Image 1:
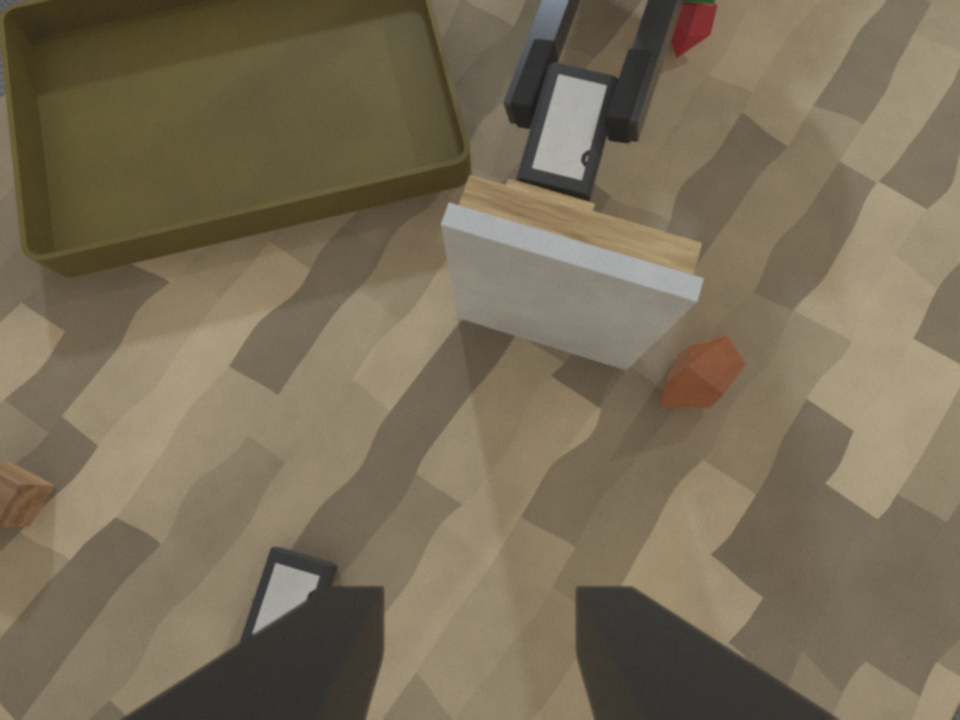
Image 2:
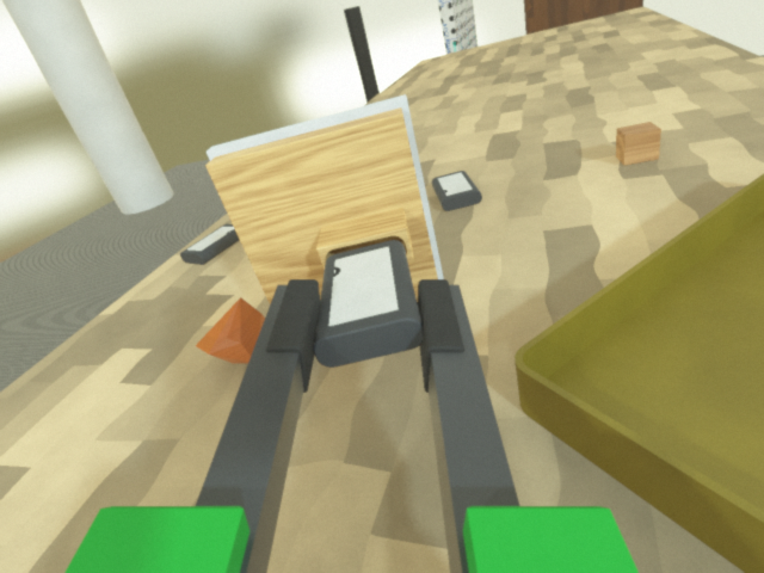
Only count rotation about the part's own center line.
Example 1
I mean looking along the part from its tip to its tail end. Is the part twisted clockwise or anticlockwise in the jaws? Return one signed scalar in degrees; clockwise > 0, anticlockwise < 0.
14
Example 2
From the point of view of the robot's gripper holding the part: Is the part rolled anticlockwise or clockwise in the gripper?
Anticlockwise
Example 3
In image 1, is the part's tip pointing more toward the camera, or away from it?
Toward
